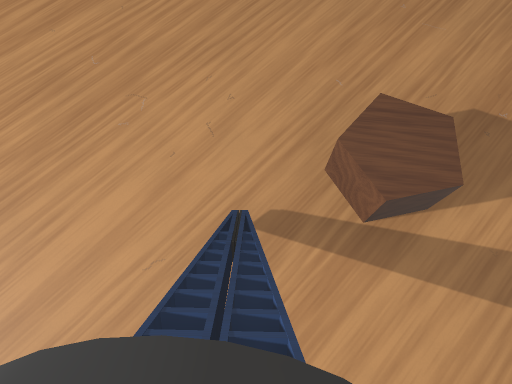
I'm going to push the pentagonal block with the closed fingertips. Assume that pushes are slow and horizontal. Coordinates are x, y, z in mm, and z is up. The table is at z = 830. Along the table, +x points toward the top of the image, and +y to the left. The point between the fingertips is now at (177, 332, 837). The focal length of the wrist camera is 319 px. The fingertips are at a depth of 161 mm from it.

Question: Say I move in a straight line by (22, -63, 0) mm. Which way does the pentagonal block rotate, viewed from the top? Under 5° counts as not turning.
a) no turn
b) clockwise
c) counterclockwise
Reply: a

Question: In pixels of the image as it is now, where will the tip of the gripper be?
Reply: (360, 178)

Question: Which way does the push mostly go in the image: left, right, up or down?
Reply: right
